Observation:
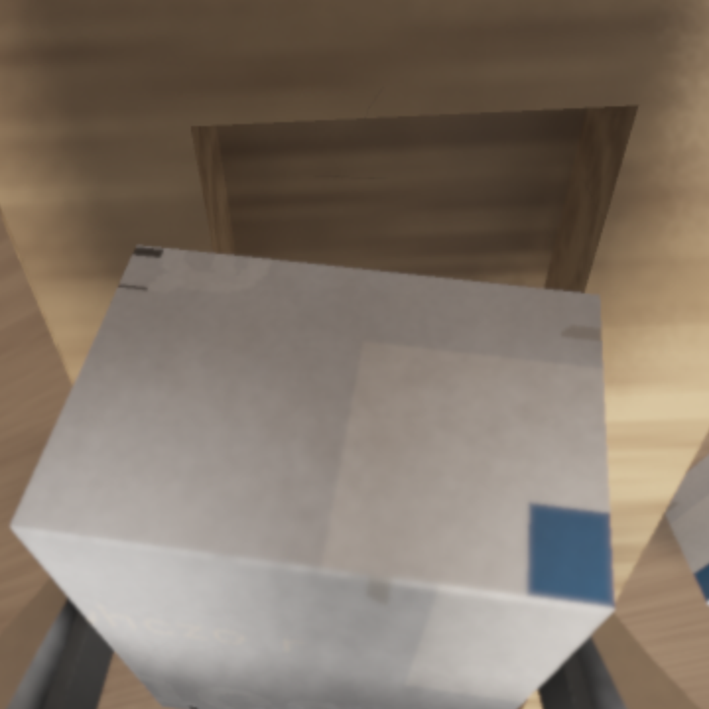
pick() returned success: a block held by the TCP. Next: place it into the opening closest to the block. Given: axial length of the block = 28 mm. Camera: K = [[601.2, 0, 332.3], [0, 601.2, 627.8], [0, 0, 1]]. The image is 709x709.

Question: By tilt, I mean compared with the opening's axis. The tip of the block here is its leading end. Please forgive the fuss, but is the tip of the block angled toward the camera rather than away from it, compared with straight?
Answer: Yes
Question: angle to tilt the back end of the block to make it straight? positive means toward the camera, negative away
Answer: +10°
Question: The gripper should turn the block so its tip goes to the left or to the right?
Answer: So the tip goes to the left.
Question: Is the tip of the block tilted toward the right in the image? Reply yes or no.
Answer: yes
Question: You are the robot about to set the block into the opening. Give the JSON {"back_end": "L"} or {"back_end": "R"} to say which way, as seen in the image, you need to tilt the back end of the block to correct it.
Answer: {"back_end": "R"}
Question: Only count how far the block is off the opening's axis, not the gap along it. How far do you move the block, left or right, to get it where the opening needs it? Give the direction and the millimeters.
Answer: 6.2 mm right
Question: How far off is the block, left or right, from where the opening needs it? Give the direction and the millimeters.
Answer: 6.2 mm left
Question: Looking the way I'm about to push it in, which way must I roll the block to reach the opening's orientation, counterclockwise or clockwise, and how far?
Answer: Counterclockwise, 3°.
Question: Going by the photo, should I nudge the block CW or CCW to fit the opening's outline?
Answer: Nudge it 3° CCW.
